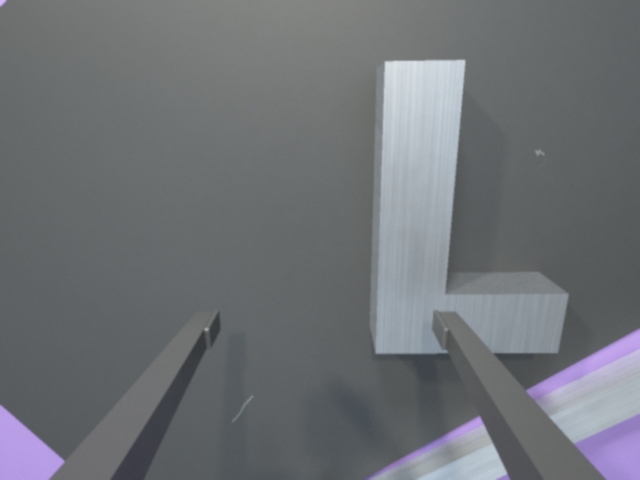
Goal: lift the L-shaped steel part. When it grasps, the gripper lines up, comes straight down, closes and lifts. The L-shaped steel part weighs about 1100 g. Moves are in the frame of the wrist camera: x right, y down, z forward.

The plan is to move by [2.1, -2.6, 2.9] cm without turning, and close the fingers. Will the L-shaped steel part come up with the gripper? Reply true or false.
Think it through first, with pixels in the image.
Open fingertips: [281, 250] and [460, 250]
Their height above the table: 1.0 cm
Way in: clear.
The fingers overlap it by 1.6 cm from their tips.
Width at the pads: 2.9 cm
Once gripped, the pads press on it head-on.
Weight: about 1100 g
Center of mass: [435, 246], 1.3 cm horizontally from the middle of where it's gripped
The pads can hold that.
Answer: true

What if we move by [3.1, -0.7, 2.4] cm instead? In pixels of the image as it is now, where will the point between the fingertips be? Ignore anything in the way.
[393, 293]
